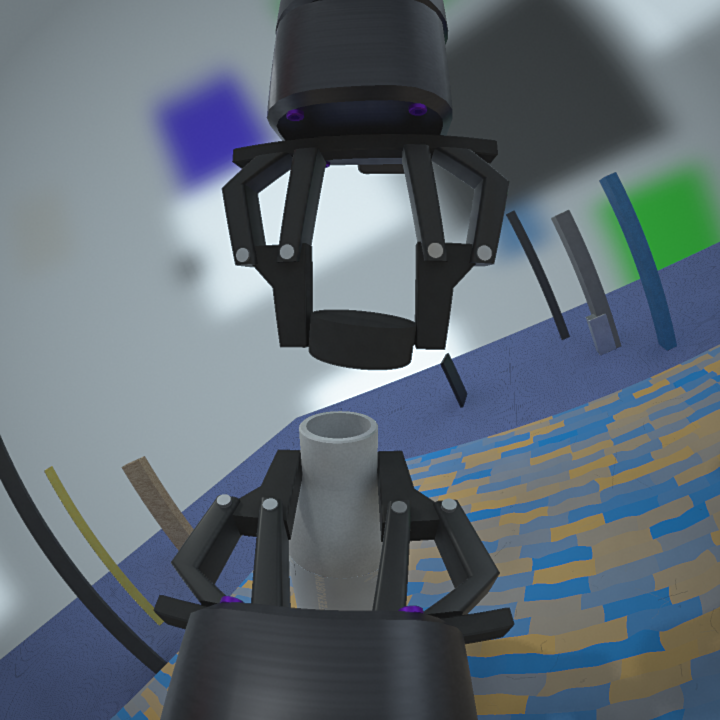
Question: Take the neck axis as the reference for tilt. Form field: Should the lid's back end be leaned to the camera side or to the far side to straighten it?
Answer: The back end should be leaned 4° to the far side.
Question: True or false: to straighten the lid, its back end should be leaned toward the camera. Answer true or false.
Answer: false
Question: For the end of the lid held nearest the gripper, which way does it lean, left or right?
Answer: right
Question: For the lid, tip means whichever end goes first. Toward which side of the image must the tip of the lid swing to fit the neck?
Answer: Right
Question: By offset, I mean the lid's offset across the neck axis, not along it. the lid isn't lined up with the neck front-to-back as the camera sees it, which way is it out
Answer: forward, toward the camera
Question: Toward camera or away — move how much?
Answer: 1.5 mm away from the camera.
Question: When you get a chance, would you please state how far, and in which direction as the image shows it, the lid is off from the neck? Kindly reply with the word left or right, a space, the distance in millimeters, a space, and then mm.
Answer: right 7.6 mm
